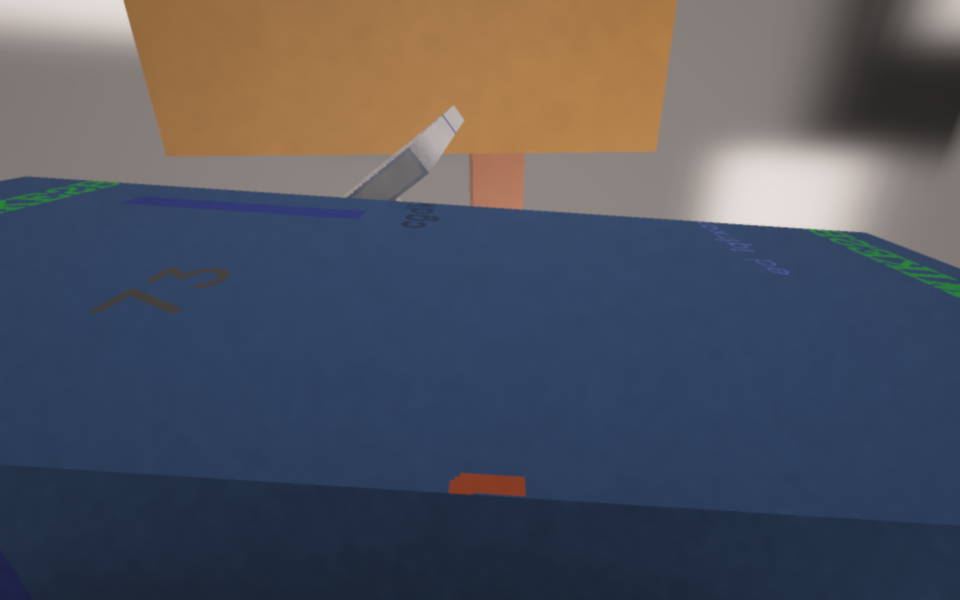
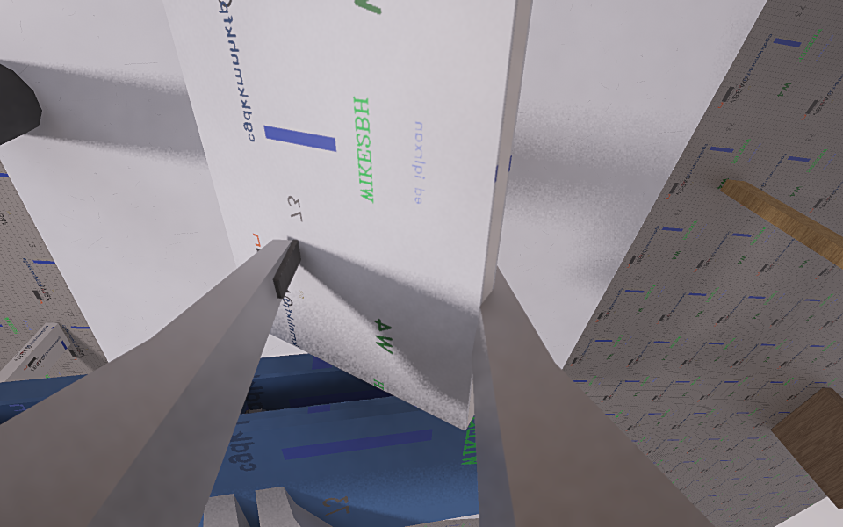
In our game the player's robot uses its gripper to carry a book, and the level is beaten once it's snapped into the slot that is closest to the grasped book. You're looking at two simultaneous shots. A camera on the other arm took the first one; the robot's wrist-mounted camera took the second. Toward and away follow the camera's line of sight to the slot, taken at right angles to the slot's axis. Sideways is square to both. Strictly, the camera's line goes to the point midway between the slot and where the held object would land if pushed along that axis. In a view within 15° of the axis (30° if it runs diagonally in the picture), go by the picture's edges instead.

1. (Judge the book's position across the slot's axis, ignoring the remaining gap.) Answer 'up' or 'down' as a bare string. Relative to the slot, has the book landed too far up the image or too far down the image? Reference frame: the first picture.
down
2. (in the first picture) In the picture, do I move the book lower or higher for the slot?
Move it higher in the picture.
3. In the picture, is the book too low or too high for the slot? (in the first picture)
It's too low in the picture.
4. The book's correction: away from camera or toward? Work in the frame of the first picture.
Away from the camera.
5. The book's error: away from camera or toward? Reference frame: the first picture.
Toward the camera.
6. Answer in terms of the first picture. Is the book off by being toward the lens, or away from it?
Toward the lens, 3.9 mm.
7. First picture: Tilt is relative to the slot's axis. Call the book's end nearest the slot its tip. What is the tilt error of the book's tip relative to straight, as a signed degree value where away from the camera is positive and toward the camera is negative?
+3°
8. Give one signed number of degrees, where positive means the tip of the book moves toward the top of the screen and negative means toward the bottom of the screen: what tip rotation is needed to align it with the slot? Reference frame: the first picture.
2
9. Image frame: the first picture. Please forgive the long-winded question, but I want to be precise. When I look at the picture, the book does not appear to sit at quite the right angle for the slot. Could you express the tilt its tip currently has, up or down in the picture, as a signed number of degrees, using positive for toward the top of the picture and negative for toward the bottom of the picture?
-2°
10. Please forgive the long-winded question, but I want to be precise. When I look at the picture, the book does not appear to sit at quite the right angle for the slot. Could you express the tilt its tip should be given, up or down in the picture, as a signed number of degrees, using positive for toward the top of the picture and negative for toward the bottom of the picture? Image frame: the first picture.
+2°
